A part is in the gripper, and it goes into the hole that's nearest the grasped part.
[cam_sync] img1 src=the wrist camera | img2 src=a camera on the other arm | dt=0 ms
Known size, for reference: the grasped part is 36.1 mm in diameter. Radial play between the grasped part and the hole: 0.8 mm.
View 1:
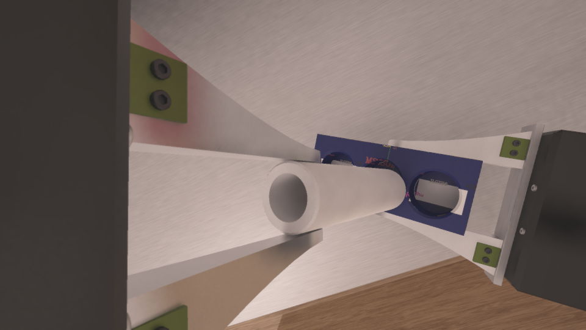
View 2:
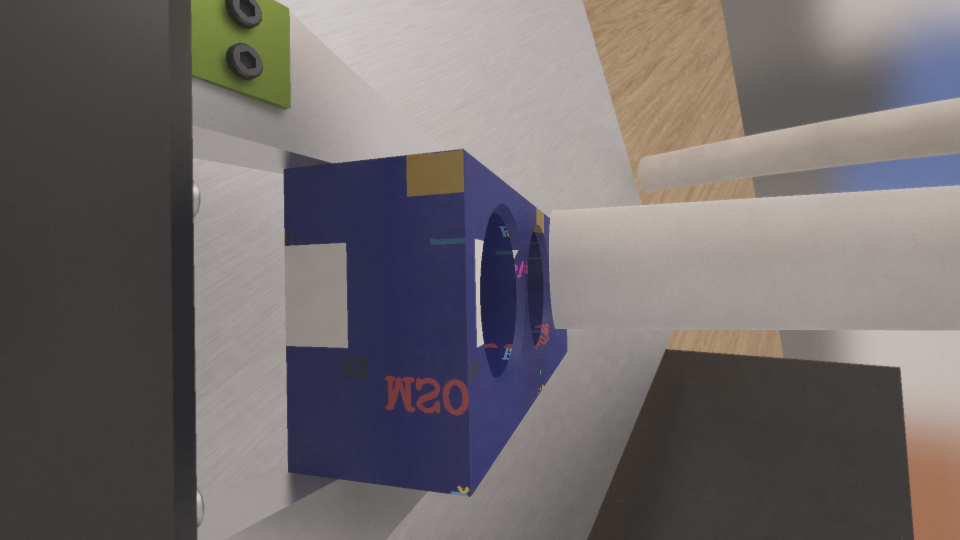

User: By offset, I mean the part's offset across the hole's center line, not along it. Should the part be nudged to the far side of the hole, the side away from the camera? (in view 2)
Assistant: Yes
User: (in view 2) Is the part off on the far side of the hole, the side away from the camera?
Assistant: No
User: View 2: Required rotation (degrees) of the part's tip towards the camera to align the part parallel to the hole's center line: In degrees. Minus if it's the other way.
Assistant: -3
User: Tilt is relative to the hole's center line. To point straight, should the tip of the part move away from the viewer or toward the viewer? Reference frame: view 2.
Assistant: away
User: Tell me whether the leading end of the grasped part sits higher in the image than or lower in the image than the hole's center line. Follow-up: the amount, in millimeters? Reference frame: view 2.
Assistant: 5.7 mm higher
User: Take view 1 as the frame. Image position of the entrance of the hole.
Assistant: [378, 180]
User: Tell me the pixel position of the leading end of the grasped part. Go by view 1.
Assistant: [384, 189]
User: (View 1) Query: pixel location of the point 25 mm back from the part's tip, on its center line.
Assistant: [374, 190]
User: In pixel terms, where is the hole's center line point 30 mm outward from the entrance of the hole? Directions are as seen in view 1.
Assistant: [367, 181]
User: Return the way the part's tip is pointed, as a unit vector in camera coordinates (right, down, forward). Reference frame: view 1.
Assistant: [0.61, 0.04, 0.79]
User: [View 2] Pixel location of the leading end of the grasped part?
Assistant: [555, 269]
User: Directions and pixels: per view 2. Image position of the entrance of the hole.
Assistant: [540, 288]
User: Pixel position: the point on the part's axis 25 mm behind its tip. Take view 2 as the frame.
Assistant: [641, 267]
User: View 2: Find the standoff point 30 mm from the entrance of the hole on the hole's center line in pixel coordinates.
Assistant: [636, 286]
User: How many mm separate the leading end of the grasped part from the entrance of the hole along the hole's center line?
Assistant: 6.2 mm
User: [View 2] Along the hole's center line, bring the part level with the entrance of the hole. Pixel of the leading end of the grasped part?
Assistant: [535, 270]
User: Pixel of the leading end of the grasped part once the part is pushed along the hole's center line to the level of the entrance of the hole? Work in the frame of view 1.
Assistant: [386, 189]
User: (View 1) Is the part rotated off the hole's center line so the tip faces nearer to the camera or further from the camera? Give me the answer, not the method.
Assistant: nearer
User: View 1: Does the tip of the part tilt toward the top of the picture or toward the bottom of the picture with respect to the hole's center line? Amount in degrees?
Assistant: 1° down
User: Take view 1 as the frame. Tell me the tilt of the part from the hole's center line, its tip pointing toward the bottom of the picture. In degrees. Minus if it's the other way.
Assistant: 1
